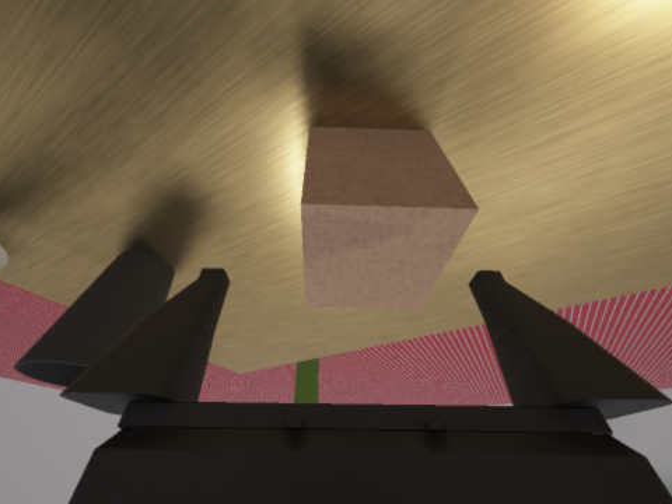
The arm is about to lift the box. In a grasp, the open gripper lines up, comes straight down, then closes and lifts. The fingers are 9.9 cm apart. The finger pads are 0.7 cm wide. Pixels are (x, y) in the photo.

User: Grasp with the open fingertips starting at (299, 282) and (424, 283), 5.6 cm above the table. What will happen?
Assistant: It slips out as the fingers close.
